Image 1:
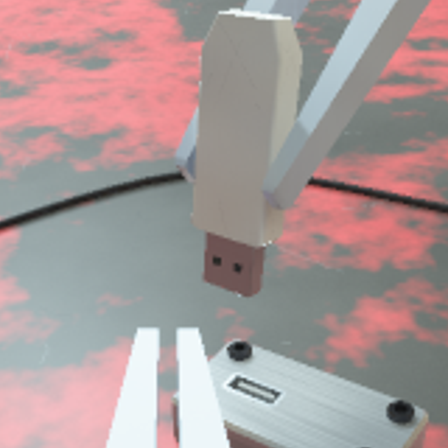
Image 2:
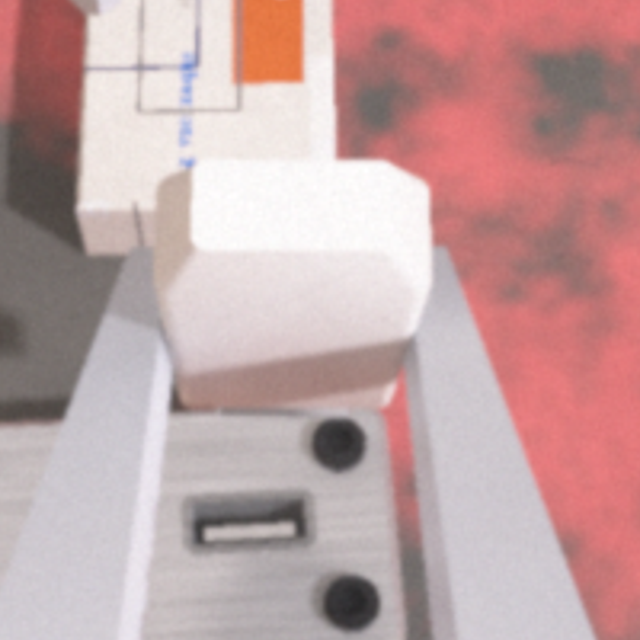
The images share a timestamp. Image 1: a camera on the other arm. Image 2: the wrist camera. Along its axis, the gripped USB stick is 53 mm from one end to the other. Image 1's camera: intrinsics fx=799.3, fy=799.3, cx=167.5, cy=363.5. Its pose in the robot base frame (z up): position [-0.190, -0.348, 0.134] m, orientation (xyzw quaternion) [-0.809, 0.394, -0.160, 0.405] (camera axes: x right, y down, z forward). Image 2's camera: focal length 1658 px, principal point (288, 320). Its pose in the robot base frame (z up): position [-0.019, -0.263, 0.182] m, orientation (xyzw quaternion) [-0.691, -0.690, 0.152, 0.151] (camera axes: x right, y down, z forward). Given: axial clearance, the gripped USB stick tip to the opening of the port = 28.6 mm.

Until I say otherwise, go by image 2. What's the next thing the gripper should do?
Tilt the gripped USB stick's back end 10° further from the camera, pivoting on its lower end. Roll it 3° anticlockwise, as seen from its back end. Shift the gripped USB stick 4.0 mm to the left and 2.8 mm nearer to the camera. Then push it straight in.
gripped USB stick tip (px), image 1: (231, 286)
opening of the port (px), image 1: (254, 389)
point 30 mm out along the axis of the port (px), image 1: (254, 280)
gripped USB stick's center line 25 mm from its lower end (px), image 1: (241, 169)
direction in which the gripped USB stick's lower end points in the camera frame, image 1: [-0.04, 0.86, 0.51]
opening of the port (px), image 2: (249, 521)
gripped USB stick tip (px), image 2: (283, 393)
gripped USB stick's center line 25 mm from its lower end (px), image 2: (287, 322)
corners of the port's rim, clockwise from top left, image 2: (190, 503), (304, 496), (307, 539), (192, 546)
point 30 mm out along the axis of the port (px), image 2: (241, 418)
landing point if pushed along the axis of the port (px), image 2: (285, 494)
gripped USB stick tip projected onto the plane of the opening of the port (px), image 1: (232, 390)
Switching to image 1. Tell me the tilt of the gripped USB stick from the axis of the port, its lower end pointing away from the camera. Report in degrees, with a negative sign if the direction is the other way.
-8
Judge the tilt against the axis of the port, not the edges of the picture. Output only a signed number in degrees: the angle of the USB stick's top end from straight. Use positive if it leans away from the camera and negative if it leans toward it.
8
